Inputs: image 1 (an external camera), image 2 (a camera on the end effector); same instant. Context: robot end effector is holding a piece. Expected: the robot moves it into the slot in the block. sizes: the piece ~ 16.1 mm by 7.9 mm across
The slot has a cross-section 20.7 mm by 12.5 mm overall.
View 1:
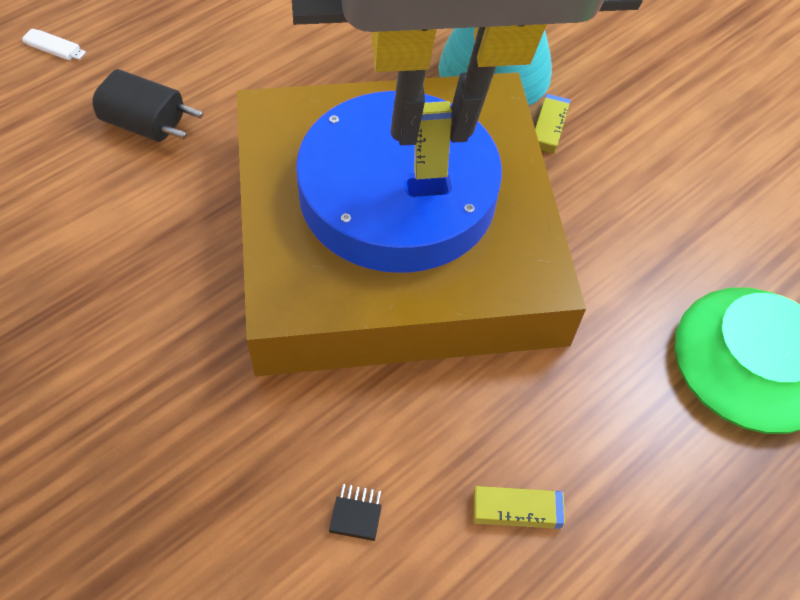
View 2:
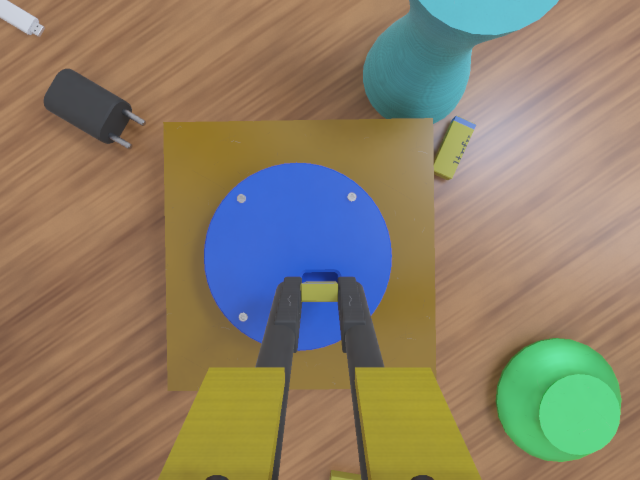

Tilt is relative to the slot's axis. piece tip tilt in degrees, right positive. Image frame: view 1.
2.2
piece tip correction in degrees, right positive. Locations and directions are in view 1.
-2.2
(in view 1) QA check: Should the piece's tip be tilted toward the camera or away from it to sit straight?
The tip should be tilted 5.0° away from the camera.
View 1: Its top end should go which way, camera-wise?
Toward the camera.
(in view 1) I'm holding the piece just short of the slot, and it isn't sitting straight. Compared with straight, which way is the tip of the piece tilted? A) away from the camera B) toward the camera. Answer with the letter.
B
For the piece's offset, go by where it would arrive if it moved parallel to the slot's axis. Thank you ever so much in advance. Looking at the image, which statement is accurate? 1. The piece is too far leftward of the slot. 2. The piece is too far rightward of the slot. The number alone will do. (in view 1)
2
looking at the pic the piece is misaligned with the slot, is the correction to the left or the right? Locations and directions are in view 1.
to the left
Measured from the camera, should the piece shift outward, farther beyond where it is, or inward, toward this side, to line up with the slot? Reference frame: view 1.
Outward
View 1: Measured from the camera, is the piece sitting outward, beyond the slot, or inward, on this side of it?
Inward
